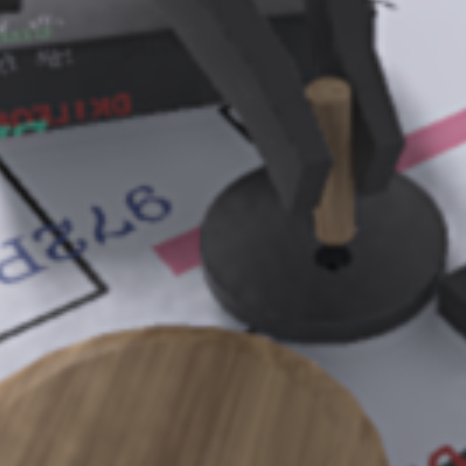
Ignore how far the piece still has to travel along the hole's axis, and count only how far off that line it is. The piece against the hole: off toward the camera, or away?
toward the camera

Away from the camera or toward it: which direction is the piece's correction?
Away from the camera.

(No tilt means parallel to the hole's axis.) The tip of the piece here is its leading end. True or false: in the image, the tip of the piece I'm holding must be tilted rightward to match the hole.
False

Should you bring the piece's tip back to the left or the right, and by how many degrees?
The left, 3°
